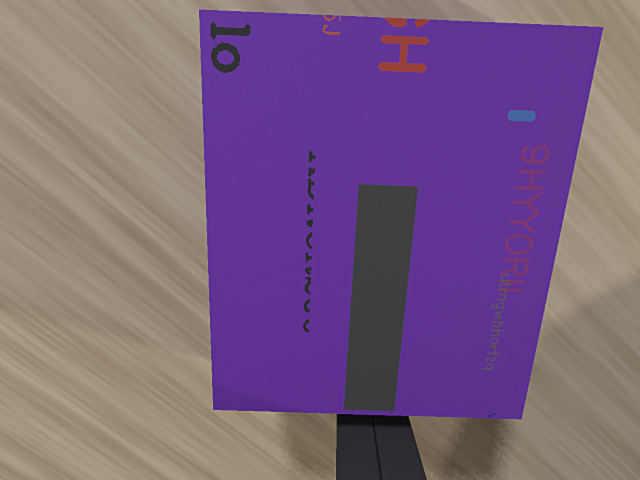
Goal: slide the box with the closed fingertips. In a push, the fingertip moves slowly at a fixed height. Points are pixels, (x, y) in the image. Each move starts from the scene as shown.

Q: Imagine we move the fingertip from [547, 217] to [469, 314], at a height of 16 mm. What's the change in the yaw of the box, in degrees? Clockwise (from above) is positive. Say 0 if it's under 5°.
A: 15

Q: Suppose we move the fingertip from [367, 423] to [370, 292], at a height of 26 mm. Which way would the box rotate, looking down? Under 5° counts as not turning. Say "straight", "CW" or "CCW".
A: straight

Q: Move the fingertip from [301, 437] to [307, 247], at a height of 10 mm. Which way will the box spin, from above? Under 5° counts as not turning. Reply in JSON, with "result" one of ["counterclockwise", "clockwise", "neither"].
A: {"result": "clockwise"}

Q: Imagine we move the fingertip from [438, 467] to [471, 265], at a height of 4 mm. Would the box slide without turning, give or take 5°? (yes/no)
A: no

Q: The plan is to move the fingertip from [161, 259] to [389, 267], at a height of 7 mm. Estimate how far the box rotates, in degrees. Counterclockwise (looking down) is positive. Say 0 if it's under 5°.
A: 36
